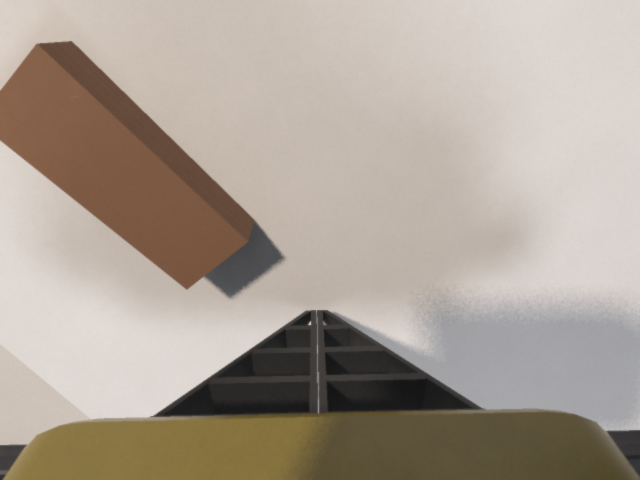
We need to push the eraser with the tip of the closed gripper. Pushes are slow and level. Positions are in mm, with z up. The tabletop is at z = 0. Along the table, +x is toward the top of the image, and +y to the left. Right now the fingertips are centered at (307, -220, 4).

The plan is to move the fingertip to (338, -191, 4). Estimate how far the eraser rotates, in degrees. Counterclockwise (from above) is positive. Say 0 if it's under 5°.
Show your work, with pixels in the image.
The push goes from (316, 315) to (211, 230).
In the image, it goes mostly left.
The center of mass is at (134, 177). Projected to the push's height, it's at (138, 174).
The push's line passes through the center of mass.
Pushing left, through the center of mass, slides it with almost no turn.
Answer: 0
